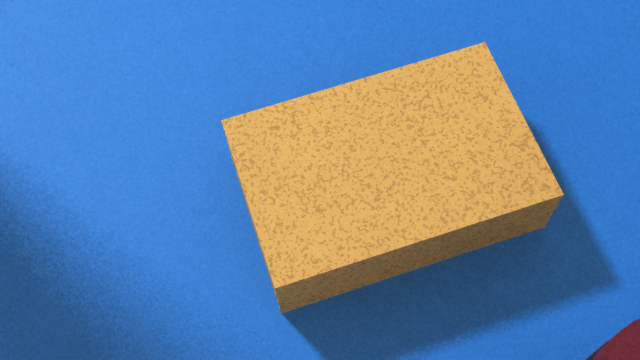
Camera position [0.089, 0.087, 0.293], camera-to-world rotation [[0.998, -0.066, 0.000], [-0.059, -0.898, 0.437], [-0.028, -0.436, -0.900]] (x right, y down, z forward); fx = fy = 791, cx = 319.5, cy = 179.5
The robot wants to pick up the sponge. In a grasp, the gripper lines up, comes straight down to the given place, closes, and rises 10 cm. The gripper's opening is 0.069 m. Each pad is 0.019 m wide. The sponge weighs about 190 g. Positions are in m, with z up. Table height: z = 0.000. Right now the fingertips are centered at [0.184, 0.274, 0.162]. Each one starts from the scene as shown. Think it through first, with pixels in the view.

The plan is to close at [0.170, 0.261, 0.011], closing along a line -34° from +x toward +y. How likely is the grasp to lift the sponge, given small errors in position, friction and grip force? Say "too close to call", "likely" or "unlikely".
Open fingertips: [433, 53] and [586, 122]
Their height above the table: 0.011 m
Way in: clear.
The fingers overlap it by 0.020 m from their tips.
They only catch its edge, so the first finger pushes it aside.
Answer: unlikely

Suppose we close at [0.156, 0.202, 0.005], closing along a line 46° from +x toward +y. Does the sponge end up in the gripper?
Open fingertips: [441, 289] and [544, 164]
Their height above the table: 0.005 m
Way in: clear.
The fingers overlap it by 0.025 m from their tips.
They meet a corner or a slope.
That's too steep for friction to hold.
Answer: No
